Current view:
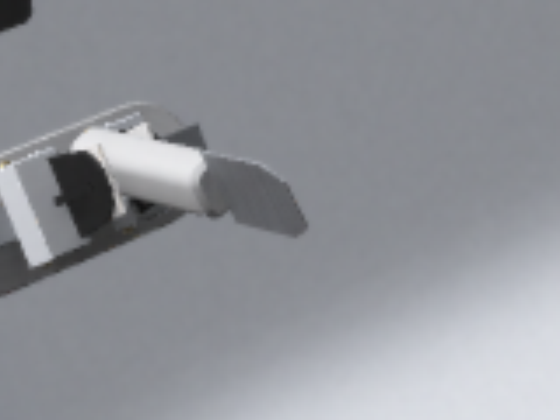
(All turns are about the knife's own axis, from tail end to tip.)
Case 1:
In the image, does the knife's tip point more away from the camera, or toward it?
Toward
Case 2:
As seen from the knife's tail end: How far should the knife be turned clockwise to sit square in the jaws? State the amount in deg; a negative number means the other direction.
-18
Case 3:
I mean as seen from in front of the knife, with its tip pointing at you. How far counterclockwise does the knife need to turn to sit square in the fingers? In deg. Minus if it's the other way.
-18
